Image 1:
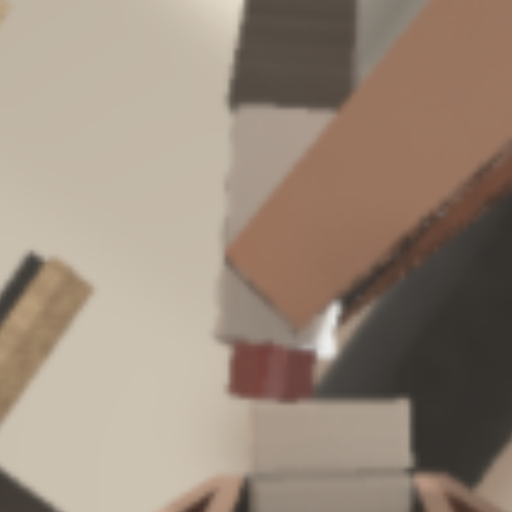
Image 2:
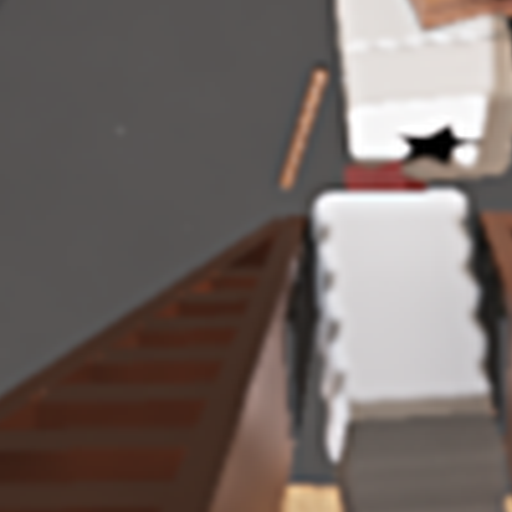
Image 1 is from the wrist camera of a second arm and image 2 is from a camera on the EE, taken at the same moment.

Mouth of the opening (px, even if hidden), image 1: (324, 403)
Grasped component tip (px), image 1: (271, 401)
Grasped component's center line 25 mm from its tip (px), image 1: (286, 236)
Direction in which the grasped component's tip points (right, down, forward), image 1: [-0.10, 0.99, 0.05]
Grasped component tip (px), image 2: (379, 181)
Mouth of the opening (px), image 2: (434, 145)
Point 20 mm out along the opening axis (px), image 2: (453, 274)
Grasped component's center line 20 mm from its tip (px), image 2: (394, 299)
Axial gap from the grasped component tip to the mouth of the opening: 0.9 mm
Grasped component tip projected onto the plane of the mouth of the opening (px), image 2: (379, 176)
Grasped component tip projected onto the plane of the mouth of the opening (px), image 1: (271, 406)
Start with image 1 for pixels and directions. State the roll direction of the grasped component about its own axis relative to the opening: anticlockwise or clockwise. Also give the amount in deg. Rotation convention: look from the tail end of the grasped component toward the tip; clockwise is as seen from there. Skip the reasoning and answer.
Clockwise, 8°
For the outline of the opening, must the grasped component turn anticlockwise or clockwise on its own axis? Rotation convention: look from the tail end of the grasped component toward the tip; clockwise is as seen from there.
Anticlockwise
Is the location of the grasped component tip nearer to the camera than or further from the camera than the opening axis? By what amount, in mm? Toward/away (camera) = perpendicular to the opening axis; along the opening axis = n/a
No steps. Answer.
Further, 7.7 mm
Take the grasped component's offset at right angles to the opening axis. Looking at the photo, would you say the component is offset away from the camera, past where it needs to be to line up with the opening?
Yes
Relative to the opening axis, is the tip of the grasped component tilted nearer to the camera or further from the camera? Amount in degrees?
0°
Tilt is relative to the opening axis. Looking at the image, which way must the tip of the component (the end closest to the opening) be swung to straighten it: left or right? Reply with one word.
right
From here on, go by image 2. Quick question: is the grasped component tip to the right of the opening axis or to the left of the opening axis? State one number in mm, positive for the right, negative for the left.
-8.6
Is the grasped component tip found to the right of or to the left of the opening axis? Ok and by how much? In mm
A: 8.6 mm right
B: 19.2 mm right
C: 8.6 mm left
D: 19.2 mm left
C
